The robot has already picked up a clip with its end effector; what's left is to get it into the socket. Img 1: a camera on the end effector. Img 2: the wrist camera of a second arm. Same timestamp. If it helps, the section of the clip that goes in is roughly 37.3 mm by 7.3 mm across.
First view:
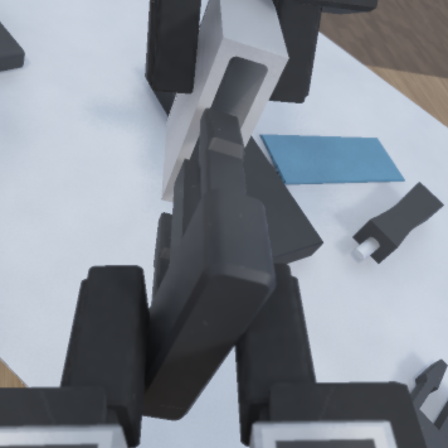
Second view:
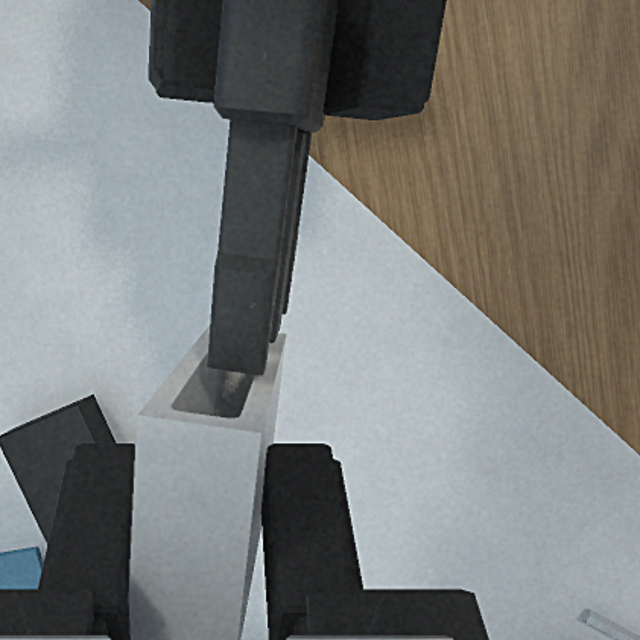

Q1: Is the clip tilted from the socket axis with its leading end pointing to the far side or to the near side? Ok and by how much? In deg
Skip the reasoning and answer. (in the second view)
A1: far side, 3°
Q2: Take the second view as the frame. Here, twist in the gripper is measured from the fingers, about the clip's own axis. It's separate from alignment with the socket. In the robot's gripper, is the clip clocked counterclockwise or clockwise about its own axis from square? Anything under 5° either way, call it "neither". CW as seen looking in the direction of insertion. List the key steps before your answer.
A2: Across its leading end, its midline runs from (229, 330) to (277, 337)
Square in the fingers, that would run from (229, 332) to (276, 334)
So it's rolled about 20° clockwise
Answer: clockwise
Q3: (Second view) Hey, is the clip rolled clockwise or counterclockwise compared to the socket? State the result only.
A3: clockwise
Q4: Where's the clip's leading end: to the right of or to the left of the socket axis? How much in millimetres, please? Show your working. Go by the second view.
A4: Leading end at (253, 333), socket at (229, 364)
Gap along the axis ≈ 2.4 mm
Pushed straight in, it lands at (251, 348)
Its miss has a component of 20.8 px right
Scale that way ≈ 6.89 px/mm
Offset = 20.8 / 6.89 = 3.0 mm
Answer: right, 3.0 mm
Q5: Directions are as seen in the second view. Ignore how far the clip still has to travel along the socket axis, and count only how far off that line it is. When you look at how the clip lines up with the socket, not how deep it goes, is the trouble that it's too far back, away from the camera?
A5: Yes
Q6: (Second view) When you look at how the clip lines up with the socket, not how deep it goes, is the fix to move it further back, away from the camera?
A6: No
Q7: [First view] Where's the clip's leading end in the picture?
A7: (195, 174)
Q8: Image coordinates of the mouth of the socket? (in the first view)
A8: (217, 137)
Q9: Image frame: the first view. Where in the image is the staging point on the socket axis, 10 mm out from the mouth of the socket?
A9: (219, 167)
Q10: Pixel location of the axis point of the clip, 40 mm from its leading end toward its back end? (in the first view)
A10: (194, 324)
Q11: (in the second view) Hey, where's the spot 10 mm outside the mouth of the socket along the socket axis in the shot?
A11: (235, 293)
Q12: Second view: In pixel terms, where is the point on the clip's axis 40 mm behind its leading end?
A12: (289, 36)
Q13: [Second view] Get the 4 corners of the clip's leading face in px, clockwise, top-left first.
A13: (246, 303), (287, 309), (262, 376), (205, 367)
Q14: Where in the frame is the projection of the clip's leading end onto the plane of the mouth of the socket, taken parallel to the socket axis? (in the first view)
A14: (195, 167)
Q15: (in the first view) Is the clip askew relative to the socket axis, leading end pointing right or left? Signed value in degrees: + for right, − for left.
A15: 0
